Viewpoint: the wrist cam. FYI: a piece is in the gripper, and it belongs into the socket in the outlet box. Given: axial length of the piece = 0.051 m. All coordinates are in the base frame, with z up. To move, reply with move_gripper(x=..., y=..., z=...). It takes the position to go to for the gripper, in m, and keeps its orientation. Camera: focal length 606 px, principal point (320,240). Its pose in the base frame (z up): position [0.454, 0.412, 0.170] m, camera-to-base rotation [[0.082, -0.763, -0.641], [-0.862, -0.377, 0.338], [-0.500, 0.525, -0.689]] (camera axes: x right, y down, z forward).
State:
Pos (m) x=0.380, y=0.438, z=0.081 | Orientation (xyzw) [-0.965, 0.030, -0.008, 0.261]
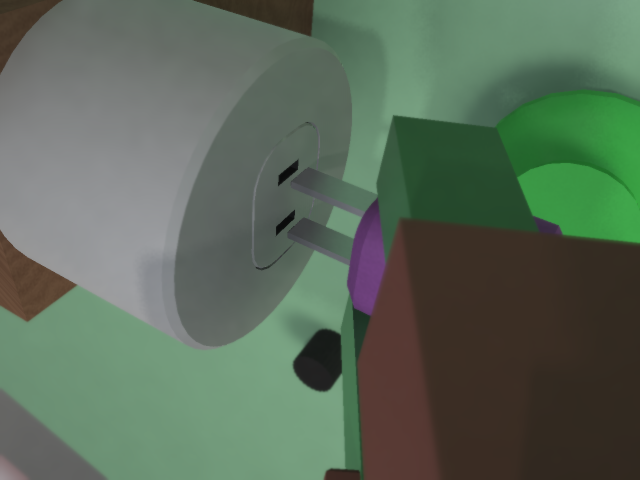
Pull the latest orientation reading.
[-0.965, 0.030, -0.008, 0.261]
